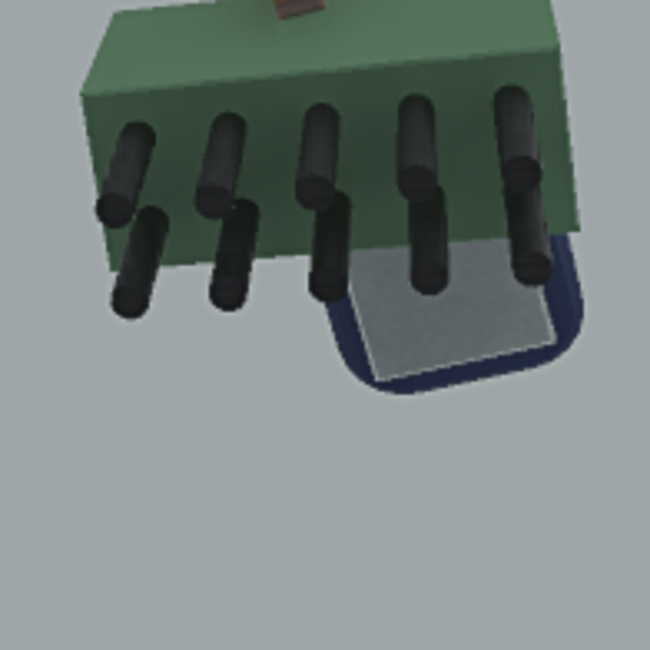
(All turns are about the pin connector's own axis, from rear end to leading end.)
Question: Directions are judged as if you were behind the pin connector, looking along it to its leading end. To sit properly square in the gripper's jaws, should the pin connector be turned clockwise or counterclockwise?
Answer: clockwise
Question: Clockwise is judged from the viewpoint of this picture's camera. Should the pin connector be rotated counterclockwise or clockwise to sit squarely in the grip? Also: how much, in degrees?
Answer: 8.4° counterclockwise
